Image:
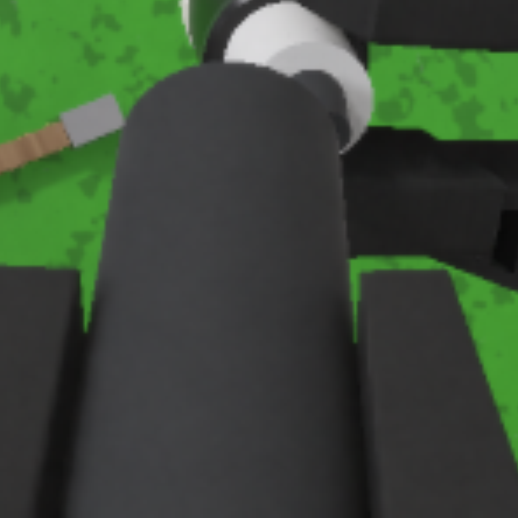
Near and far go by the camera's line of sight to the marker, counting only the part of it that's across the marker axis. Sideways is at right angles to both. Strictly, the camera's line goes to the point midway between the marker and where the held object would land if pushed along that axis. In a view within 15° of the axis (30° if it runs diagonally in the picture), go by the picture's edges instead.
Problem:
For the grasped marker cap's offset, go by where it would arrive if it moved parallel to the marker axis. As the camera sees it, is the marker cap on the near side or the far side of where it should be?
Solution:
the near side

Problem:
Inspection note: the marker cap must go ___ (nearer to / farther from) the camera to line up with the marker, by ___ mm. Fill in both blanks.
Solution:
Farther from, 3.3 mm

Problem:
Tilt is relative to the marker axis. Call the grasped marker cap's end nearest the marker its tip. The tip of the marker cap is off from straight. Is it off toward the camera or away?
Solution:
toward

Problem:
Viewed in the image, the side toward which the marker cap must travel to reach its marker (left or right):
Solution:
Right

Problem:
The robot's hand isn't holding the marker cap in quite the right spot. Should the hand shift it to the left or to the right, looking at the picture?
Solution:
It should shift it to the right.

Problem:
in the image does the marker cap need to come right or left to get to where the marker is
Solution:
right

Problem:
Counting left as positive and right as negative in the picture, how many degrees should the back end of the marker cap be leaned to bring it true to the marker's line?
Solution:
-12°

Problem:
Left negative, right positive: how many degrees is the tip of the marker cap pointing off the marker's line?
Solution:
12°

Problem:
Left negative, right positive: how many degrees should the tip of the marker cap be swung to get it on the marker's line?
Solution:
-12°
